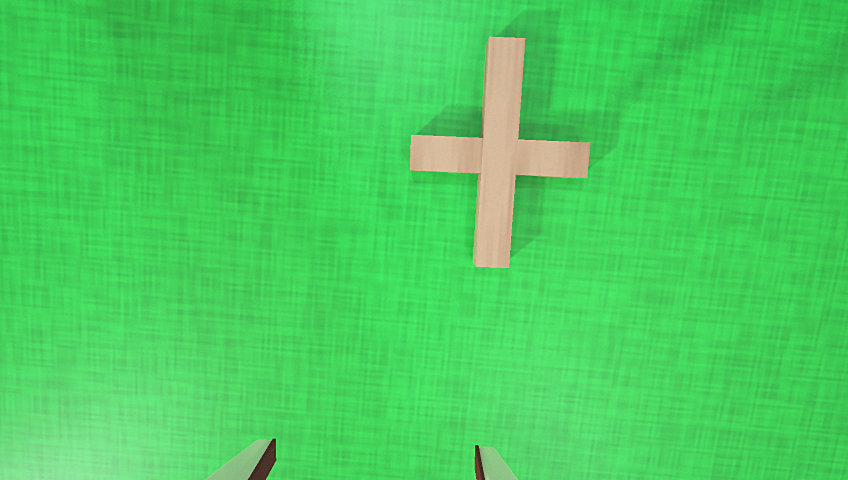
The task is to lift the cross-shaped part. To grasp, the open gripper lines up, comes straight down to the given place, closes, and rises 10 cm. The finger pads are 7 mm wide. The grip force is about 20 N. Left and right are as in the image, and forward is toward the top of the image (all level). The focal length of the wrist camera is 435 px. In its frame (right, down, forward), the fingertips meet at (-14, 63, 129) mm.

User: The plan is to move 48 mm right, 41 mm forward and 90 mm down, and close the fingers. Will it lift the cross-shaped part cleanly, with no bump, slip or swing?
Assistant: Yes.

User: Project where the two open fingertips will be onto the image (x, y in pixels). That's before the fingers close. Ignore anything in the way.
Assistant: (435, 259) and (556, 262)

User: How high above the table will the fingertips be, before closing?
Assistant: 3 mm

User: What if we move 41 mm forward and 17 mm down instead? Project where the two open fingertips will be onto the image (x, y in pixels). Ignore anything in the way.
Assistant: (288, 300) and (471, 305)

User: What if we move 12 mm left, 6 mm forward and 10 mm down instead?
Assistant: (250, 413) and (435, 419)
